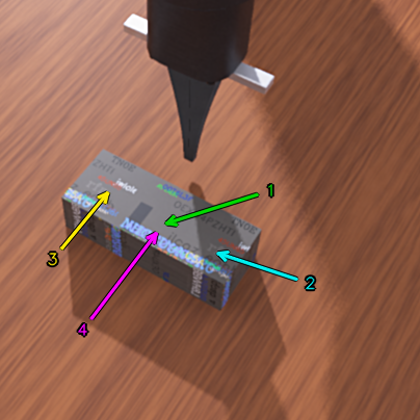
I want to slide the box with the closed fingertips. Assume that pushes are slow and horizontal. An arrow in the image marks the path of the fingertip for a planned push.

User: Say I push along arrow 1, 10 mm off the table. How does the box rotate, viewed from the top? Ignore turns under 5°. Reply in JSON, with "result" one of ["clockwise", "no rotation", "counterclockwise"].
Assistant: {"result": "no rotation"}
